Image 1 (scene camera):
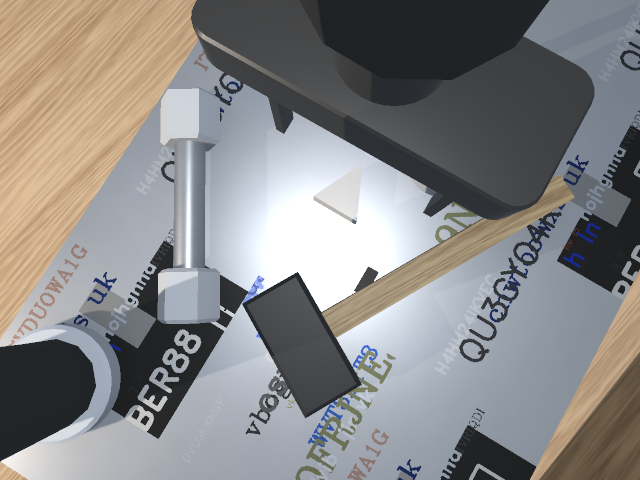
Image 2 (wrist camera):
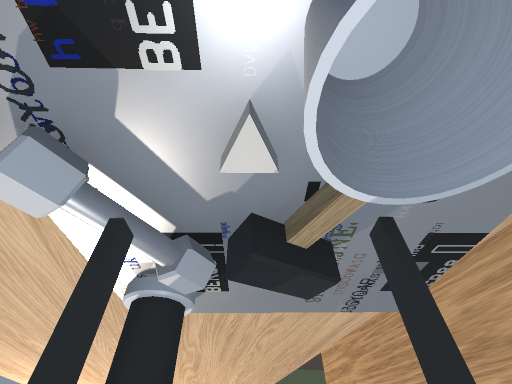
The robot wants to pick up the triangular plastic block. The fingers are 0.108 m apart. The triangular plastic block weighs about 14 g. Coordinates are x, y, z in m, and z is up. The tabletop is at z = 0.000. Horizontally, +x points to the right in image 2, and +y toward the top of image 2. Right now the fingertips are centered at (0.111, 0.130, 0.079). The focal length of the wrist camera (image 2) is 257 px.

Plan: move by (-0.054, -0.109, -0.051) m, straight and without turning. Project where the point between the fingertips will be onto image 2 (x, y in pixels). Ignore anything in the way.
(192, 253)

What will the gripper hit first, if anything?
The mallet

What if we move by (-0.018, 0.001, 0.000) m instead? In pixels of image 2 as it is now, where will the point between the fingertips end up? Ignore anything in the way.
(212, 223)

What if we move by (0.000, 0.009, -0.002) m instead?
(252, 207)

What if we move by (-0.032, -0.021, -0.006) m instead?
(191, 239)
